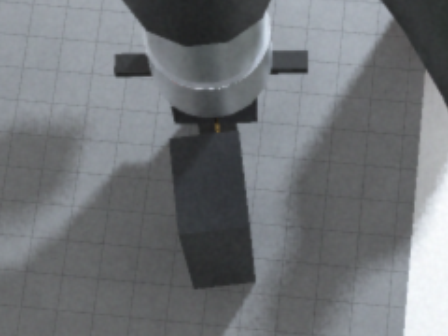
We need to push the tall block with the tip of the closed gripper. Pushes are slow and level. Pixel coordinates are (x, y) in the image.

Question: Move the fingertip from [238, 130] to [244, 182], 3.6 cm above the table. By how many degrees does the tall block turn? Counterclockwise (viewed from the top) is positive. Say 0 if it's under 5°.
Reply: -6
